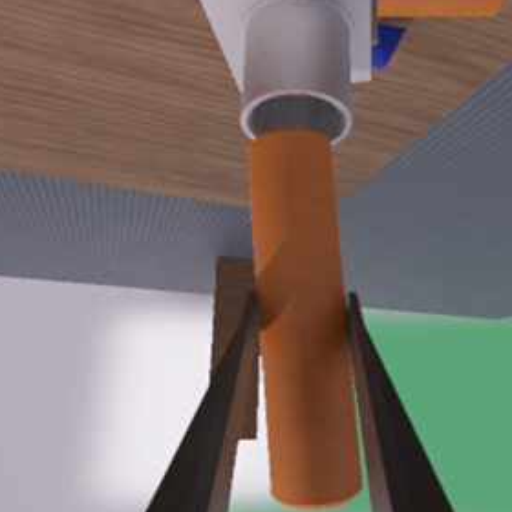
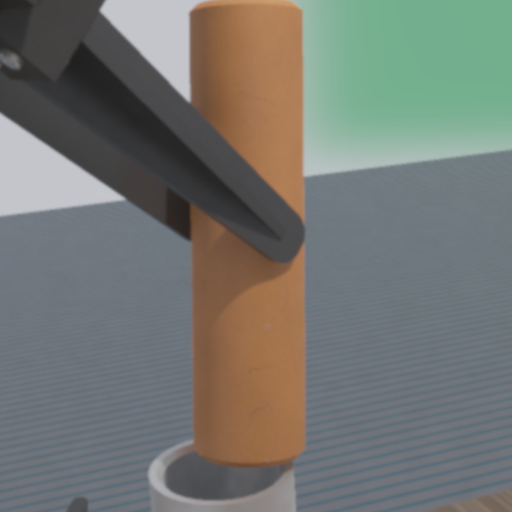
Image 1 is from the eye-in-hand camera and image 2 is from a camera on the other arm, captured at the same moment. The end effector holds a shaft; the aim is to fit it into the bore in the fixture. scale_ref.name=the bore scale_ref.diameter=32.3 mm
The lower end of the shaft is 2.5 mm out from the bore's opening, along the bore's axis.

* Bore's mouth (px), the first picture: [296, 124]
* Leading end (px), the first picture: [288, 142]
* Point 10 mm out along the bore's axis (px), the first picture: [295, 149]
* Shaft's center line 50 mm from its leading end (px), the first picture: [299, 275]
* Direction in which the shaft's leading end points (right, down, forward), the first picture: [-0.08, -0.98, 0.16]
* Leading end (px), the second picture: [249, 452]
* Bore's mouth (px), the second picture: [220, 467]
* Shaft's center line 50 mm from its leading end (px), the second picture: [247, 272]
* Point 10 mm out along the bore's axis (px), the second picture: [218, 433]
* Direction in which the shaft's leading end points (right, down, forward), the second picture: [0.01, 1.00, 0.04]
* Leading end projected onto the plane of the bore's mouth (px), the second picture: [249, 460]
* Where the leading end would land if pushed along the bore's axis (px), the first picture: [288, 136]
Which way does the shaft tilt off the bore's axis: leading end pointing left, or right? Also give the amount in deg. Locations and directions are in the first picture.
Left, 6°
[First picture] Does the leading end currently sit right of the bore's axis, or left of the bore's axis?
Left
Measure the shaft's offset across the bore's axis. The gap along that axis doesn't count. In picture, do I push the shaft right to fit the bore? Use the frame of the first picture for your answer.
Yes
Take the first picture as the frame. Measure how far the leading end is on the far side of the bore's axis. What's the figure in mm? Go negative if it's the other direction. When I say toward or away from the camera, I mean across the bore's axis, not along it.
8
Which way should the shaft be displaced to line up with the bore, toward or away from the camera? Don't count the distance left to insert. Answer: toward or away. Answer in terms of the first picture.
toward
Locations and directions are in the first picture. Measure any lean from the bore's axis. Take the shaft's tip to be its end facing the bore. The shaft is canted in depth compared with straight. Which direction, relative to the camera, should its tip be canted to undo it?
Away from the camera
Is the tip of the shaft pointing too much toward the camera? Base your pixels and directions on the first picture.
Yes
